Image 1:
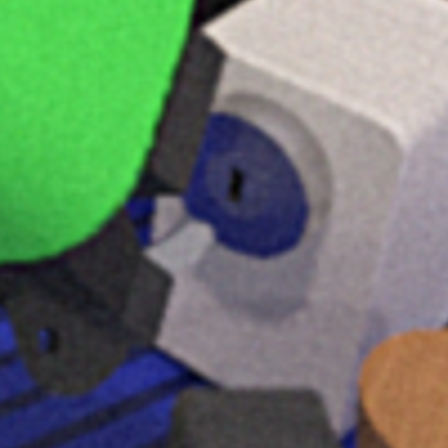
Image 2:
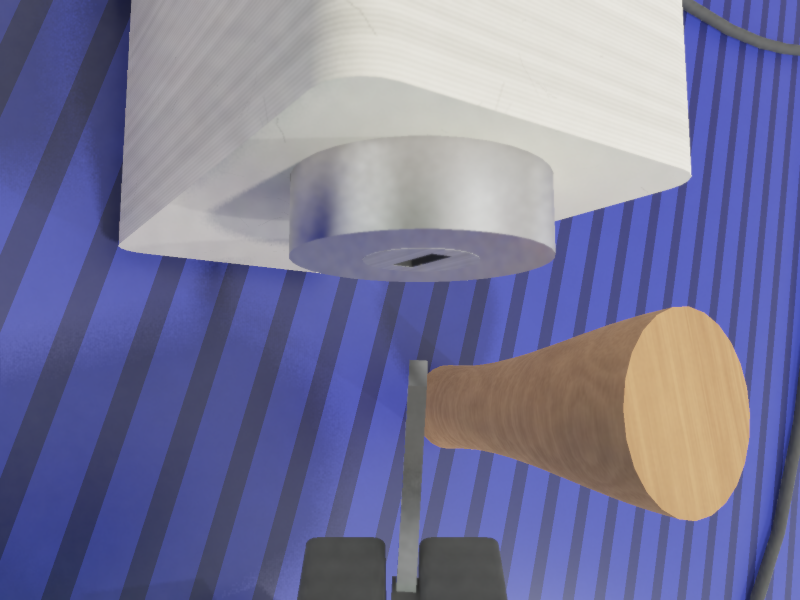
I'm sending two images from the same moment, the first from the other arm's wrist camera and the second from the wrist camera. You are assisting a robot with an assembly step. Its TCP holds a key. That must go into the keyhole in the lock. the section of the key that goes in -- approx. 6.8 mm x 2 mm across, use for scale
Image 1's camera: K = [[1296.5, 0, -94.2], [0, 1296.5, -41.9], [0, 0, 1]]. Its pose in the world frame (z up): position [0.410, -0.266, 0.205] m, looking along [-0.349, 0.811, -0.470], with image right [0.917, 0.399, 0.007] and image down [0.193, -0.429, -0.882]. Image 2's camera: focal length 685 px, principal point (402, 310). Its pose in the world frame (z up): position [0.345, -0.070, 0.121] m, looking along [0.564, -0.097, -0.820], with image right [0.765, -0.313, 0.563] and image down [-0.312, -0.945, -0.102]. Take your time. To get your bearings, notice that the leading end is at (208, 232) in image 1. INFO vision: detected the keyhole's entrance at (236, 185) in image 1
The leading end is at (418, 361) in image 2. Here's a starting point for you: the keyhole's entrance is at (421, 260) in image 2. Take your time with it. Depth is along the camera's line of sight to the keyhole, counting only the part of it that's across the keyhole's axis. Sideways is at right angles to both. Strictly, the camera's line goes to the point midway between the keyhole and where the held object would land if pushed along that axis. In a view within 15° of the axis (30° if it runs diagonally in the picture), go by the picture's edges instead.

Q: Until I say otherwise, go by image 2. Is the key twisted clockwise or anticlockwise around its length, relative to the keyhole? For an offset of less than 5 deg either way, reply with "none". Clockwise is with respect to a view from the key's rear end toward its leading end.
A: anticlockwise
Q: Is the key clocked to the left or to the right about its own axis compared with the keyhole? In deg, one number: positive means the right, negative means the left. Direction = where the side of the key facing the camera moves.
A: -34
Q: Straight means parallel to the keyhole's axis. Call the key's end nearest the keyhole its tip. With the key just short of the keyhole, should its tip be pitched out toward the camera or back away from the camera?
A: Out toward the camera
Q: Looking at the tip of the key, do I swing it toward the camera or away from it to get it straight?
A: Toward
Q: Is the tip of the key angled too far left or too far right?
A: Too far right
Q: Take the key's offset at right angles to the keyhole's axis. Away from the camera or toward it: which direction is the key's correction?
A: Toward the camera.
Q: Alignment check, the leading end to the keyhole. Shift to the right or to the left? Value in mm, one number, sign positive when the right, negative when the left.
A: 0.4
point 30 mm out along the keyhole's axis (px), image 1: (133, 264)
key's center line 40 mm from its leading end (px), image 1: (45, 339)
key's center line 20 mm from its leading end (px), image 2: (407, 545)
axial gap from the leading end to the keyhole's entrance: 10.8 mm
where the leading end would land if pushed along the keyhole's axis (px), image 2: (418, 266)
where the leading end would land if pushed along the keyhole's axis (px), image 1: (242, 204)
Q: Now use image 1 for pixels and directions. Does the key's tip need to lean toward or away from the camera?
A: It needs to lean away from the camera.
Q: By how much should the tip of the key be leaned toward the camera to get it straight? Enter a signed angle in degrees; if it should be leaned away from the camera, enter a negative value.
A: -2°
